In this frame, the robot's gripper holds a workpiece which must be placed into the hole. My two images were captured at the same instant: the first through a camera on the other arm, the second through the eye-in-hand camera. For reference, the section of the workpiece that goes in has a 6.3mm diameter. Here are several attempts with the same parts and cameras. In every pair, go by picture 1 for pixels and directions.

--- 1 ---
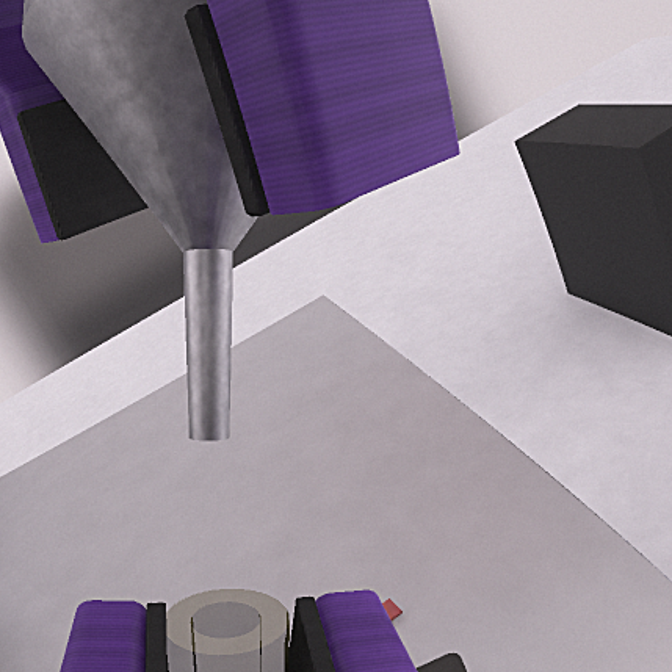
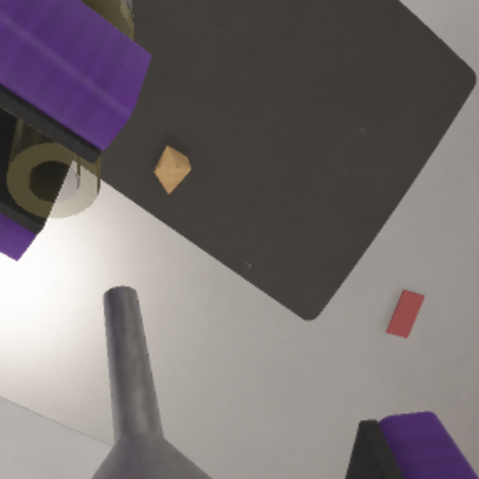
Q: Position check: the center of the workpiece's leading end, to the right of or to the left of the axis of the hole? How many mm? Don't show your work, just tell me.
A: 1 mm left
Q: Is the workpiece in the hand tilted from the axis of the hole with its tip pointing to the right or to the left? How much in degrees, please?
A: 4° left
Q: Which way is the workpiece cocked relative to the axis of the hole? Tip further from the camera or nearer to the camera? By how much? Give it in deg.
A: 9° nearer
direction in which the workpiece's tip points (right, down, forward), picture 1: [0.01, 1.00, 0.00]

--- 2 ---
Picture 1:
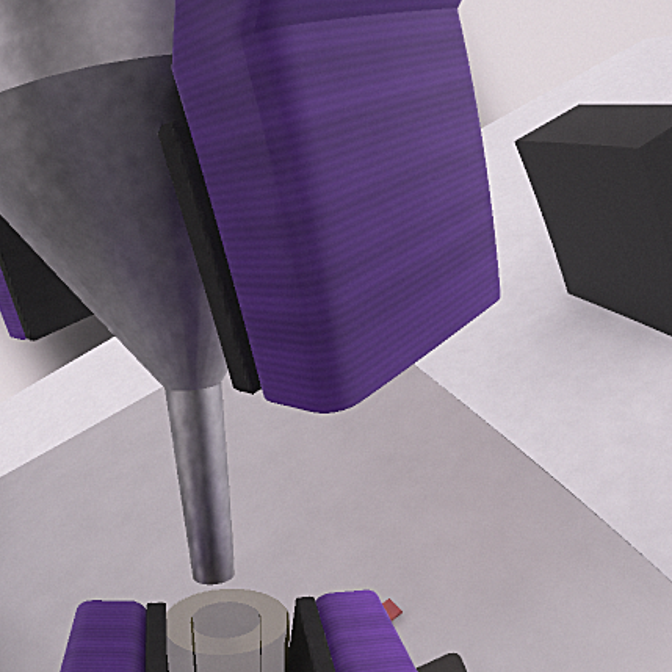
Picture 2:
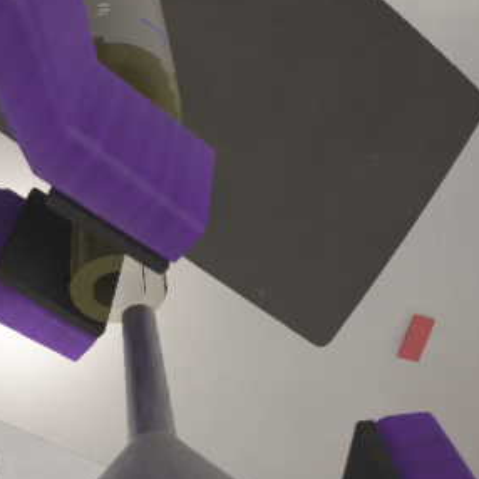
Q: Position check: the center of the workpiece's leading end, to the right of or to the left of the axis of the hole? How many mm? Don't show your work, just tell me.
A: 1 mm left
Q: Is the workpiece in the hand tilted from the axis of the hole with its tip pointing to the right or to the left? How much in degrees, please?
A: 2° right
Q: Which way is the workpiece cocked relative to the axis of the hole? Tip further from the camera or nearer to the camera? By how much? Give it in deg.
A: 1° nearer
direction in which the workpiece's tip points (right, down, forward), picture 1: [0.12, 0.99, 0.12]

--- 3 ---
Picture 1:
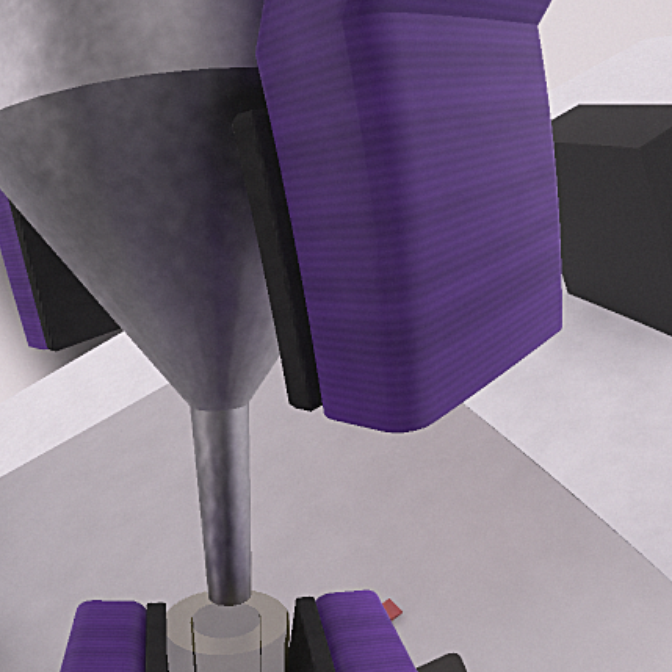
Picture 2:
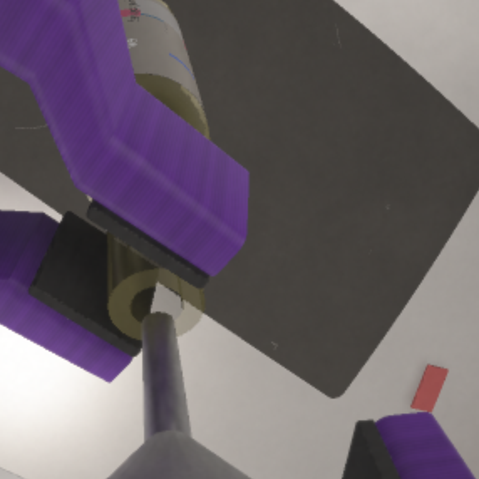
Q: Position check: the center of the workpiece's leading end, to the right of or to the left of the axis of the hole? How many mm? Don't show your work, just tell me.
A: 1 mm right
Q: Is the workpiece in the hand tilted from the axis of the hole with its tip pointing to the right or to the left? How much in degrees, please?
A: 0°
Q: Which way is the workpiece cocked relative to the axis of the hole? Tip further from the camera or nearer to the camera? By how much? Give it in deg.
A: 0°
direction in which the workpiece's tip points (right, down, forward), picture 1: [0.08, 0.99, 0.14]

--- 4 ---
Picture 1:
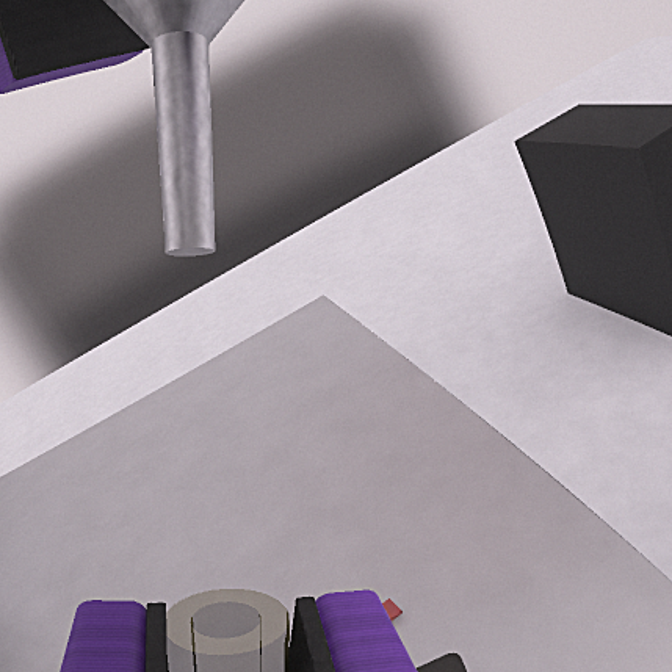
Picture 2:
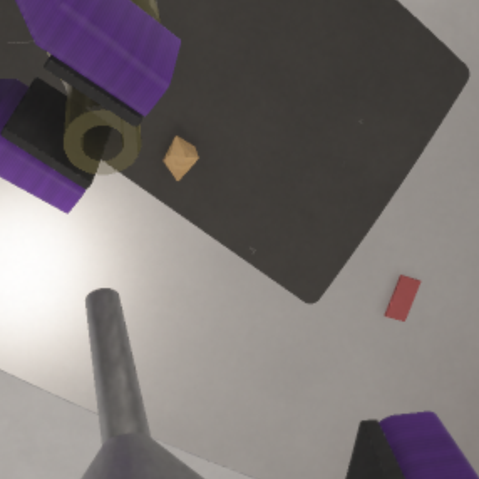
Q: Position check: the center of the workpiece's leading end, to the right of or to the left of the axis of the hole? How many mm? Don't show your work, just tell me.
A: 1 mm left
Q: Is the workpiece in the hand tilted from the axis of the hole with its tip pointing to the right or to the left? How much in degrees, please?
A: 2° left
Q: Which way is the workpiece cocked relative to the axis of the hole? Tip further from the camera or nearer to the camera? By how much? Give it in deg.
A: 10° nearer
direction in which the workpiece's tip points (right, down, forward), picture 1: [0.04, 1.00, -0.03]

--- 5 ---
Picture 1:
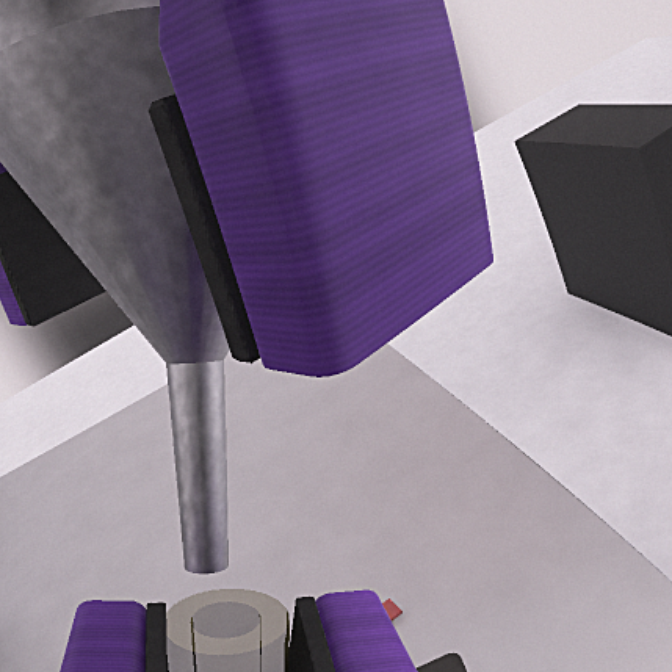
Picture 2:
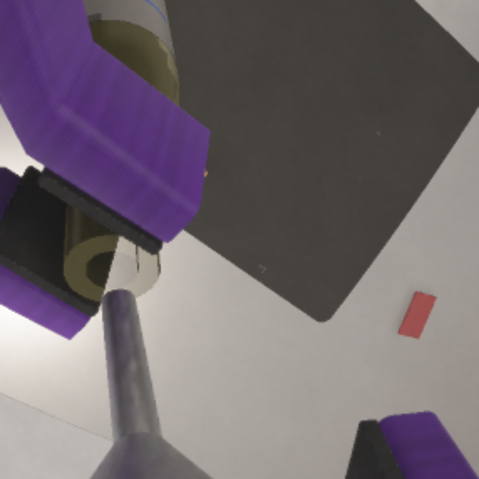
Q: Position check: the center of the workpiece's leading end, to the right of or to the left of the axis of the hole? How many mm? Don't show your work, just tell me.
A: 2 mm left
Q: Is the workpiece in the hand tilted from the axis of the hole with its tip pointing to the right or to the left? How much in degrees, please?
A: 0°
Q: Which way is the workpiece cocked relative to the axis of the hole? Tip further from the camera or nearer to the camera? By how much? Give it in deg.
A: 7° nearer
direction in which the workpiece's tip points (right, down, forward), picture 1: [0.06, 1.00, 0.02]
